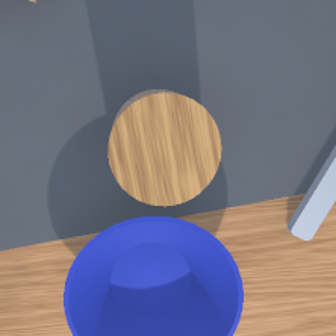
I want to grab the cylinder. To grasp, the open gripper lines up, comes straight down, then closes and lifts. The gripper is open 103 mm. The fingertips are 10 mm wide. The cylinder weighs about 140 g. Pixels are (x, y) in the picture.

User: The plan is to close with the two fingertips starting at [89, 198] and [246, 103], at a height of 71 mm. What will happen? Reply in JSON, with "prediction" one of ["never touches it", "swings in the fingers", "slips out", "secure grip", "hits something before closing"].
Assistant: {"prediction": "never touches it"}
